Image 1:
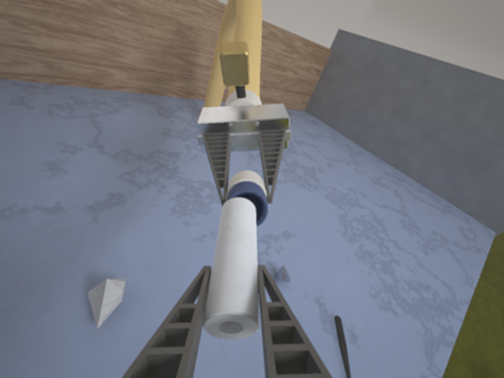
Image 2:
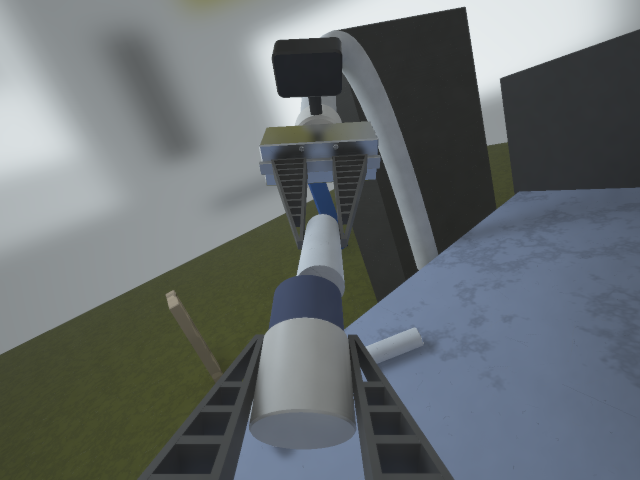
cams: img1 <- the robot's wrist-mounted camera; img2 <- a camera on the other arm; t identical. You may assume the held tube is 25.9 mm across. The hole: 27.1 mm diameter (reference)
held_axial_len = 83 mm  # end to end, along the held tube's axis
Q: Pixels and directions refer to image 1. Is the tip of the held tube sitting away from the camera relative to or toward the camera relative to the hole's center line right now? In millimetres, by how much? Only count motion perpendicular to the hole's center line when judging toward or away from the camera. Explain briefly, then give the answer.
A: Image 1: tip at [238, 211], hole at [246, 210]
Image 2: tip at [319, 287], hole at [307, 297]
Let g be the gap along the axis, d the offset away from image 1's camera, and s the offset to the right in image 1
s ≈ -6.2 mm
In image 1 it looks 0.6 mm out along the axis: 0.4 g + 0.92 d + 0.04 s = 0.6
In image 2 it looks 5.5 mm out along the axis: 0.77 g - 0.63 d - 0.09 s = 5.5
Solving: g = 5.3 mm, d = -1.4 mm
=> Toward, 1.4 mm

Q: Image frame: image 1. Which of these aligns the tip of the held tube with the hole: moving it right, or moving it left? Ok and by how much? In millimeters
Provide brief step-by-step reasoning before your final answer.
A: Tip at [238, 211], hole at [246, 210]
Gap along the axis ≈ 5.4 mm
Pushed straight in, it lands at [238, 208]
Its miss has a component of 7.9 px left
Scale that way ≈ 1.27 px/mm
Offset = 7.9 / 1.27 = 6.2 mm
=> Right, 6.2 mm

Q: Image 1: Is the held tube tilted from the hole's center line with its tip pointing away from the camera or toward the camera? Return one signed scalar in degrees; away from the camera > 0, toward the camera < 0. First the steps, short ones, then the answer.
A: If it were straight, the held tube would be seen about 24° from end-on
It's seen about 40° from end-on
Its rear end leans 40 - 24 = 16° away from the camera, so its tip points toward the camera
=> -16

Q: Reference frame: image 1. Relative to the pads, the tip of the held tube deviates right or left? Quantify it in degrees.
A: Right, 1°
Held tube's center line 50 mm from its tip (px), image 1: [235, 266]
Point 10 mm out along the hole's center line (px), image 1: [246, 215]
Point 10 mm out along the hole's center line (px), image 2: [308, 283]
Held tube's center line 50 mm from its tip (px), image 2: [321, 247]
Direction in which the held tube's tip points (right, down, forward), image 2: [-0.03, 0.39, -0.92]
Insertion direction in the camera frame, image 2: [0.00, 0.63, -0.78]
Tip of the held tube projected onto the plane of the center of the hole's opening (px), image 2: [319, 295]
